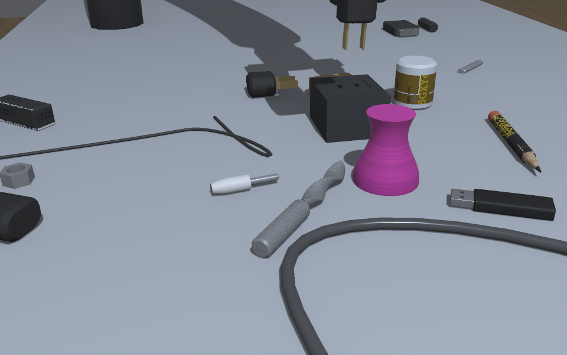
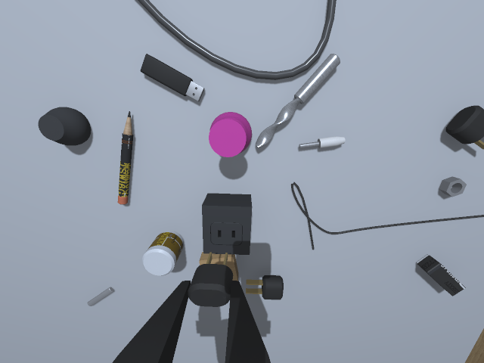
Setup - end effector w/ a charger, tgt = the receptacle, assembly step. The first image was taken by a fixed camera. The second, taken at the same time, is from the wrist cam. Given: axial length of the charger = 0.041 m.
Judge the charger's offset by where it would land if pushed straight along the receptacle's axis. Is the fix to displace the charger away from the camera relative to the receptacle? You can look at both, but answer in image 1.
No
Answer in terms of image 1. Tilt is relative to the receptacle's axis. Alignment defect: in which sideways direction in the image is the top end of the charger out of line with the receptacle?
Right
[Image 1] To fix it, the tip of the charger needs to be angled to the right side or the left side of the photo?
It needs to be angled to the right side.
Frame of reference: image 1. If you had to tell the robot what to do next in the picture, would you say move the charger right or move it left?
I'd say move it left.
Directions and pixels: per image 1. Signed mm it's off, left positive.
-2.7 mm
